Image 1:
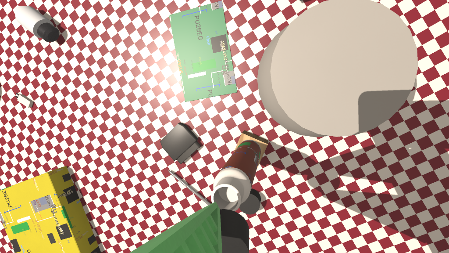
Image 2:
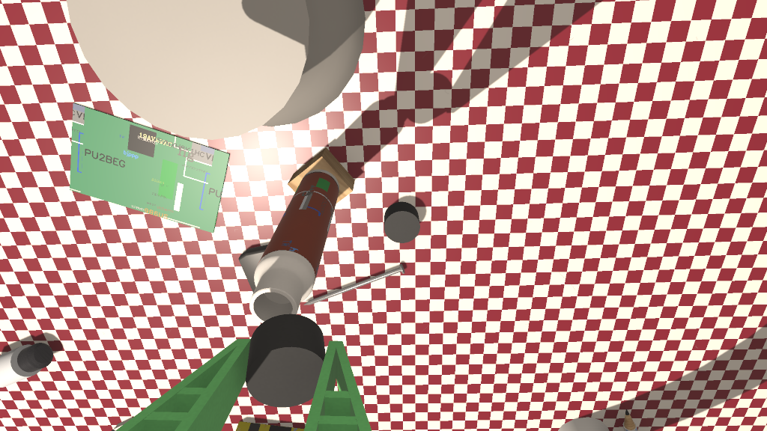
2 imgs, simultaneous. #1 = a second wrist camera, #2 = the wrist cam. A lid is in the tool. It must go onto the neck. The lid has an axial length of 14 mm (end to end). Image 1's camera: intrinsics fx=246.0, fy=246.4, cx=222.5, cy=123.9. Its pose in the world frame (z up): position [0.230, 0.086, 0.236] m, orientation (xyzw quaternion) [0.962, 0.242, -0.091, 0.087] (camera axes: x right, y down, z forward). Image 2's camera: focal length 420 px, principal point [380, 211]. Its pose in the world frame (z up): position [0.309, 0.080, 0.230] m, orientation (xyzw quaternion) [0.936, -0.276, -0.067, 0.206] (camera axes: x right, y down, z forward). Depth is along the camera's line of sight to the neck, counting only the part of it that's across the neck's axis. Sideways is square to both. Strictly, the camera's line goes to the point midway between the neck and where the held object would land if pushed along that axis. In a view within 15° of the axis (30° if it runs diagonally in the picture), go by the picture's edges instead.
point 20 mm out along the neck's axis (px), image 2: [255, 353]
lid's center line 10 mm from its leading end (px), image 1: [223, 246]
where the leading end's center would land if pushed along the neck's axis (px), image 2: [297, 310]
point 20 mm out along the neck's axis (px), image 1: [215, 219]
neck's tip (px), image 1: [225, 199]
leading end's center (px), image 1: [225, 228]
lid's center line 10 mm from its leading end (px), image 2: [287, 368]
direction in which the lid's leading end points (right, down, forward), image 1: [0.11, -0.30, 0.95]
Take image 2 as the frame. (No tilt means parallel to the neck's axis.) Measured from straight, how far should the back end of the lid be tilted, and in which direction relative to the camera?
5°, away from the camera
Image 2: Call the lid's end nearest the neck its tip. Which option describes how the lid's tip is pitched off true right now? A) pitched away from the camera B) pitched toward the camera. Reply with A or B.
A
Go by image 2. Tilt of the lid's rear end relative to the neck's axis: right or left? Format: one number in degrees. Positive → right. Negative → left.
11
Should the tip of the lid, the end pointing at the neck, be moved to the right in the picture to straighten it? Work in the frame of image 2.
Yes
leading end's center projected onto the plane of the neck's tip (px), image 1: [231, 213]
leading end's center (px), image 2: [287, 342]
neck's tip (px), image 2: [273, 308]
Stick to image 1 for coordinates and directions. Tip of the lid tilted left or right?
Left
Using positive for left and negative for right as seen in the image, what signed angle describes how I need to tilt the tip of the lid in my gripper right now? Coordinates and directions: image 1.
-9°
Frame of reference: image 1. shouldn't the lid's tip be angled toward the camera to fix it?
no
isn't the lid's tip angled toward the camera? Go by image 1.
yes
